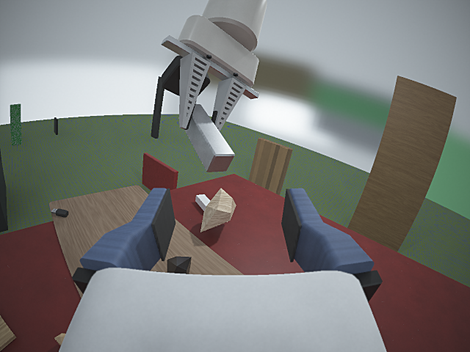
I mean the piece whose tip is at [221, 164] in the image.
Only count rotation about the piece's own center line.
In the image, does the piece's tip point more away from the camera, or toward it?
Toward
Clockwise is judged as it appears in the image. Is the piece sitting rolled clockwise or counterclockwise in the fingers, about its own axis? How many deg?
Counterclockwise, 18°
